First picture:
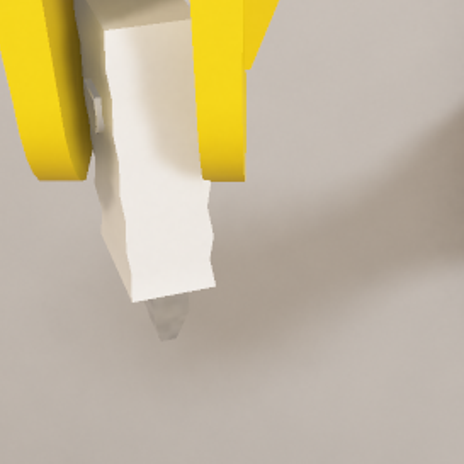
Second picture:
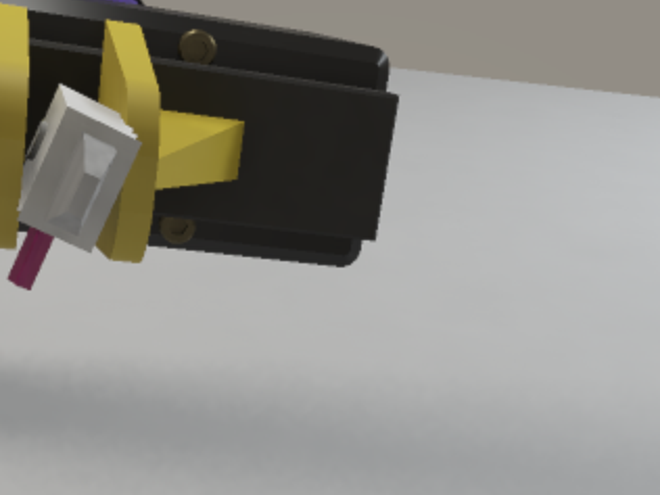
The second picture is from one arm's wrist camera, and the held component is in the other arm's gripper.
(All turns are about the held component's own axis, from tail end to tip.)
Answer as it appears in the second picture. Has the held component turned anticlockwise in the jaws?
no
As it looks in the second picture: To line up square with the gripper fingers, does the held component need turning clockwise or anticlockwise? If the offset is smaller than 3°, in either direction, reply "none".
anticlockwise
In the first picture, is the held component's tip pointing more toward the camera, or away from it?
away
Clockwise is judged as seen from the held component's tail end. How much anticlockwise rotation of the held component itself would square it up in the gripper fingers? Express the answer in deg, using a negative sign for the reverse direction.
-19
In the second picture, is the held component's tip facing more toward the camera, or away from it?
toward
